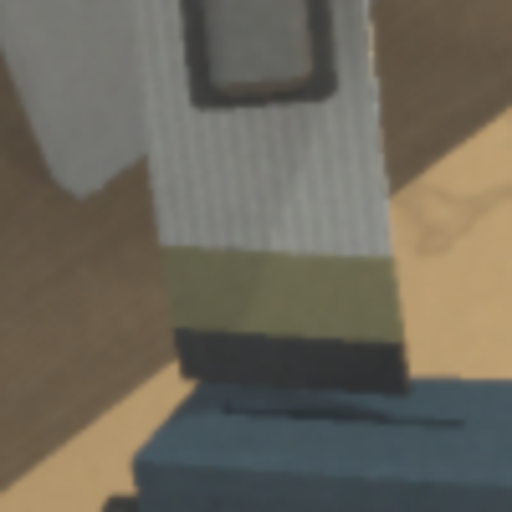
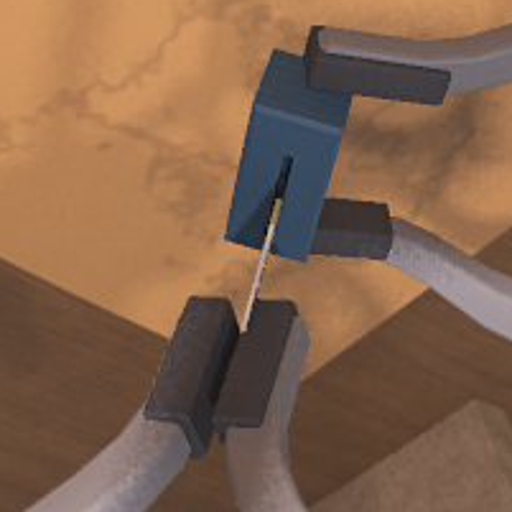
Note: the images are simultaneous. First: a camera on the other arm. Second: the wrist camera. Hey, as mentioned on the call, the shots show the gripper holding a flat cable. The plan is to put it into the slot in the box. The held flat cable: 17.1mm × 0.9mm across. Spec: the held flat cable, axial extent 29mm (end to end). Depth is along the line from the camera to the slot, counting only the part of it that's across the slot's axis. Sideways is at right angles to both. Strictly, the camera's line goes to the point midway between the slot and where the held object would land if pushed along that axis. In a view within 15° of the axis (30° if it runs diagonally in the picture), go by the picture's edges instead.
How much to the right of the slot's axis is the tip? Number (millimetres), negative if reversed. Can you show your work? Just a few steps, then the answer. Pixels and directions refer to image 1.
Tip at x=294, y=386, slot at x=340, y=414
Gap along the axis ≈ 2.1 mm
Pushed straight in, it lands at x=298, y=414
Its miss has a component of 41.2 px to the left
Scale that way ≈ 14.38 px/mm
Offset = 41.2 / 14.38 = 2.9 mm
Answer: -2.9
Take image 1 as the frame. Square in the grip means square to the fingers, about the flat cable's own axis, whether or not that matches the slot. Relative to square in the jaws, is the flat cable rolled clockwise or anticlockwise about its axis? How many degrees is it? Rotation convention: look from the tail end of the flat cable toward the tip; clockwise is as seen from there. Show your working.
Across its tip, its midline runs from x=183, y=377 to x=410, y=394
Square in the fingers, that would run from x=172, y=399 to x=416, y=371
So it's rolled about 23° clockwise
Answer: 23 degrees clockwise
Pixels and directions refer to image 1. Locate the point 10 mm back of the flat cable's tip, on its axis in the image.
x=274, y=249
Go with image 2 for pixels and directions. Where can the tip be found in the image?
x=274, y=221
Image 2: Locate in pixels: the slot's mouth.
x=278, y=198
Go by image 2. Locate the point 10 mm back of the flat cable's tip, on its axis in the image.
x=261, y=264
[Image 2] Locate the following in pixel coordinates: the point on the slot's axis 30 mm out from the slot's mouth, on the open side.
x=238, y=339
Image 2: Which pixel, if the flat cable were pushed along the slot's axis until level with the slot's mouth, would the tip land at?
x=276, y=212
